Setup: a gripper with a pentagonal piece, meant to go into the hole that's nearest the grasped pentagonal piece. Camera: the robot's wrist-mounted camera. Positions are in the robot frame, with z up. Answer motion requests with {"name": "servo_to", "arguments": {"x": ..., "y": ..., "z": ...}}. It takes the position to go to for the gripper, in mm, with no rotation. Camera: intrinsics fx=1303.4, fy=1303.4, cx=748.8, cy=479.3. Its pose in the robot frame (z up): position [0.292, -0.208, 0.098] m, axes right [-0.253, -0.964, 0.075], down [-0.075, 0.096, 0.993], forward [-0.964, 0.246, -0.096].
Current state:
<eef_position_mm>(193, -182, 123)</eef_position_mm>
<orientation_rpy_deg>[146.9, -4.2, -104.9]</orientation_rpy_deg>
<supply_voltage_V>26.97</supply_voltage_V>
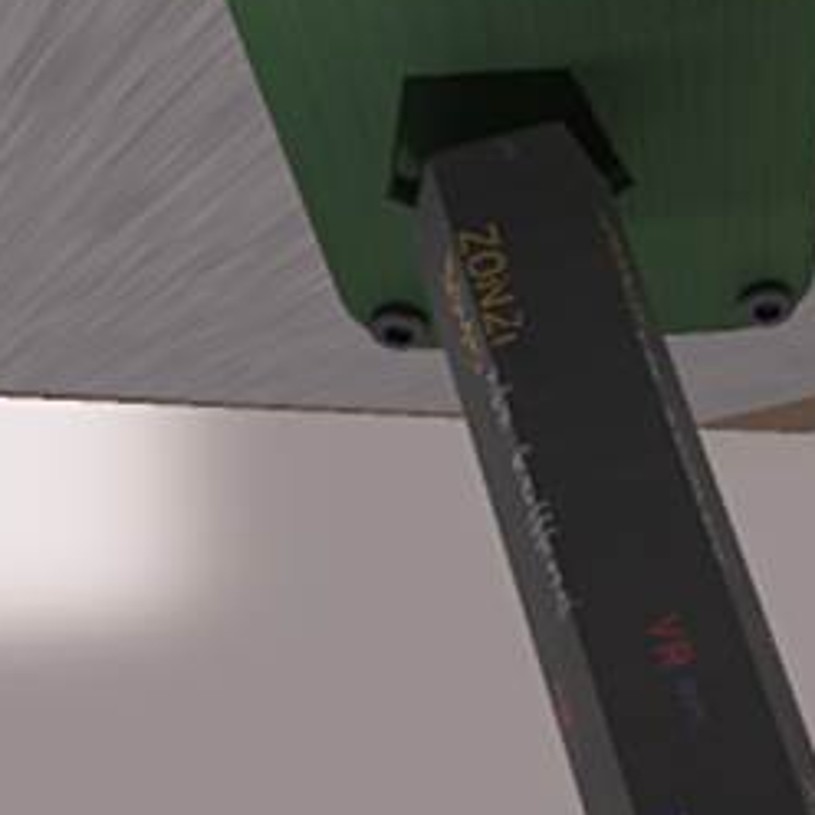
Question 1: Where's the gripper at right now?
(193, -182, 123)
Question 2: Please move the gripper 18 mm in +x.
{"name": "servo_to", "arguments": {"x": 211, "y": -182, "z": 123}}
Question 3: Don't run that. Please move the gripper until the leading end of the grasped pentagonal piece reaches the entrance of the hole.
{"name": "servo_to", "arguments": {"x": 192, "y": -182, "z": 120}}
